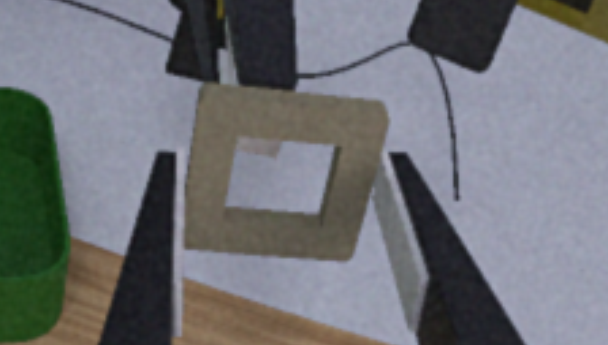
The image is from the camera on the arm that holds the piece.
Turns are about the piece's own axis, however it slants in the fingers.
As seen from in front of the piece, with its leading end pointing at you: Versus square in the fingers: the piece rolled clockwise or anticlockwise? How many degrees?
6 deg anticlockwise
